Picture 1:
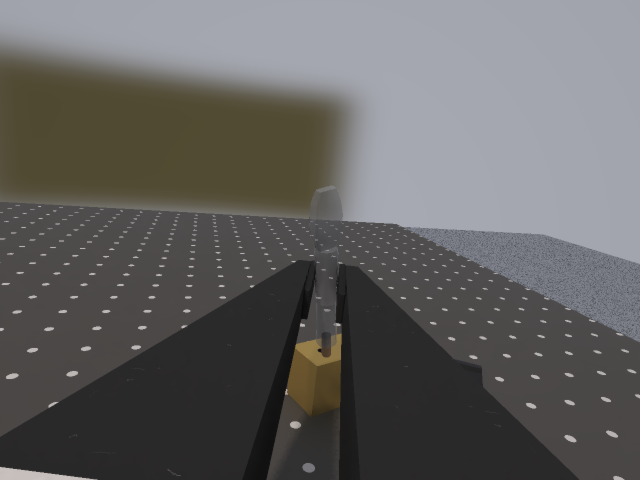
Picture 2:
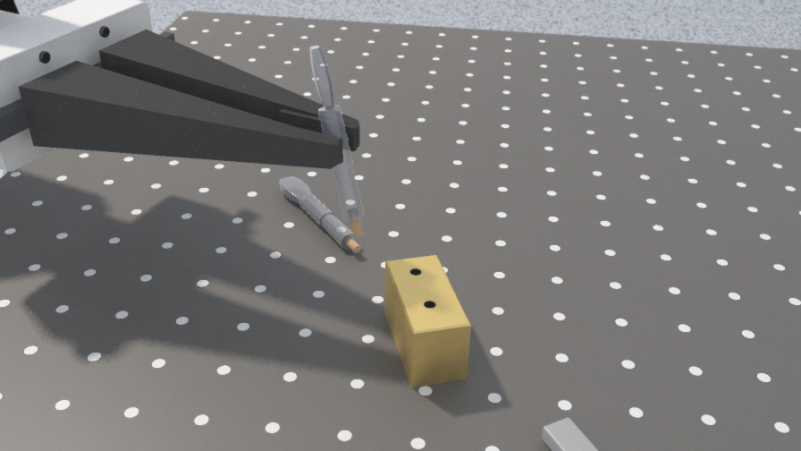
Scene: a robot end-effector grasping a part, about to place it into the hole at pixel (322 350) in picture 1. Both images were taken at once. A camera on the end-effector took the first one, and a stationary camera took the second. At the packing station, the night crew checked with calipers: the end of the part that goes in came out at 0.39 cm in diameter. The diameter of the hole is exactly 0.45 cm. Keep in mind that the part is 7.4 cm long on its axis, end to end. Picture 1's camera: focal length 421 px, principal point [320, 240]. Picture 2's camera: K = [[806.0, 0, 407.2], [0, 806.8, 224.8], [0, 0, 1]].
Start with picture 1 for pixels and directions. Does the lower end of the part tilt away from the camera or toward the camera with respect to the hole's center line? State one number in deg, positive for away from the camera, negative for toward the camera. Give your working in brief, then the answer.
If it were straight, the part would be seen about 62° from end-on
It's seen about 46° from end-on
Its rear end leans 62 - 46 = 16° toward the camera, so its lower end points away from the camera
=> 16
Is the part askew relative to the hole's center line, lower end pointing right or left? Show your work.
Lower end at [326, 354]
50 mm back along its center line: [326, 251]
If it were straight, that would be at [340, 238]
The difference has a component of 12.1 px left
At about 2.66 px/mm, that's 12.1 / 2.66 = 4.5 mm
Its rear end leans asin(4.5 / 50) = 5° that way, so its lower end points right
=> Right
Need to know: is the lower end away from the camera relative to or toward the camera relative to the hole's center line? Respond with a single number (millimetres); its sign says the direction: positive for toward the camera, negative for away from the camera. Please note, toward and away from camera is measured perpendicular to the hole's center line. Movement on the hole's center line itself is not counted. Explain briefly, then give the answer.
Picture 1: lower end at [326, 354], hole at [322, 350]
Picture 2: lower end at [358, 234], hole at [415, 271]
Let g be the gap along the axis, d the offset away from picture 1's camera, and s the offset to the right in picture 1
s ≈ 2.0 mm
In picture 1 it looks -1.3 mm out along the axis: 0.89 g + 0.46 d = -1.3
In picture 2 it looks -23.1 mm across the axis (right is positive): 0.92 d - 0.4 s = -23.1
Solving: g = 11.1 mm, d = -24.2 mm
=> 24.2
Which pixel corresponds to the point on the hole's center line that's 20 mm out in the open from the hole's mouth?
[326, 311]
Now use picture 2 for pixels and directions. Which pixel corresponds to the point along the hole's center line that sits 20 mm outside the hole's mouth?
[417, 229]
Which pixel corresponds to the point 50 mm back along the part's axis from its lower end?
[329, 111]
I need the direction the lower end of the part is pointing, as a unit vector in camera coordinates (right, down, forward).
[0.19, 0.92, 0.35]
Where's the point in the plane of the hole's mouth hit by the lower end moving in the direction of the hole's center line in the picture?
[358, 257]
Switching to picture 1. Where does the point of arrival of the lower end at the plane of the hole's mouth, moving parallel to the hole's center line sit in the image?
[323, 378]
